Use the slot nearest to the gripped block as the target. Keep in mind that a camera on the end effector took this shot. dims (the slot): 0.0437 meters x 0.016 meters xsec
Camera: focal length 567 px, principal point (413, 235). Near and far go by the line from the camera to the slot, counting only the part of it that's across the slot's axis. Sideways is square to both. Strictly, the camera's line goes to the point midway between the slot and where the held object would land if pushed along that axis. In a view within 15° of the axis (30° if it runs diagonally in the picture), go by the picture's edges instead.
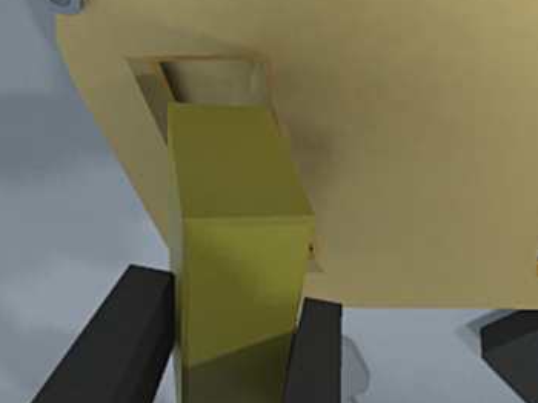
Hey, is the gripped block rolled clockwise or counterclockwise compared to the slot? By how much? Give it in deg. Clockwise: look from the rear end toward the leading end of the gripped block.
18° clockwise

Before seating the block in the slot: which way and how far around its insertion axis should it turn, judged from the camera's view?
counterclockwise 18°

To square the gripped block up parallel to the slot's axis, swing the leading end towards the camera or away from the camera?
Towards

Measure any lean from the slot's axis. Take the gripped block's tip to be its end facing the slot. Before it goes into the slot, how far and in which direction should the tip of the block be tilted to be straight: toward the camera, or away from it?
18° toward the camera

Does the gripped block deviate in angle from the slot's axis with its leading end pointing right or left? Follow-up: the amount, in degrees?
17° left

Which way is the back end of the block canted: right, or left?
It's canted right.

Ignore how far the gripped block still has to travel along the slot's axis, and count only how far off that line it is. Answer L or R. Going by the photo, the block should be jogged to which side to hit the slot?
R

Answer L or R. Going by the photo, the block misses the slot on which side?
L

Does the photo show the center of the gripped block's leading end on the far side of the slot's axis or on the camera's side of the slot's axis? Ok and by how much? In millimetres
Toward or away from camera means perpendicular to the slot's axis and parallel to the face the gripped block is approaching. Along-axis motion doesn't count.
0 mm

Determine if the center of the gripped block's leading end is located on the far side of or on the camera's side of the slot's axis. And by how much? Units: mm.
0 mm
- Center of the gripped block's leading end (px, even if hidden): (214, 226)
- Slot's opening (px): (243, 184)
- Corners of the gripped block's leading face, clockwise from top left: (172, 104), (263, 109), (245, 316), (174, 323)
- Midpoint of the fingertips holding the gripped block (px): (237, 317)
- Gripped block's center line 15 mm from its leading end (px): (227, 292)
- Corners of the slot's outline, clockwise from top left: (144, 69), (257, 67), (313, 266), (233, 266)
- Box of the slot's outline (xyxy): [144, 67, 313, 266]
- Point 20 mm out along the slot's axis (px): (210, 279)
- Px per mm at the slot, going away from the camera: 4.1
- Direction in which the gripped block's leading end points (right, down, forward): [-0.37, -0.59, 0.72]
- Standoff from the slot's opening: 11 mm
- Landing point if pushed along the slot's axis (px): (232, 178)
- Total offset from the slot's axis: 2 mm
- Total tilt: 25°
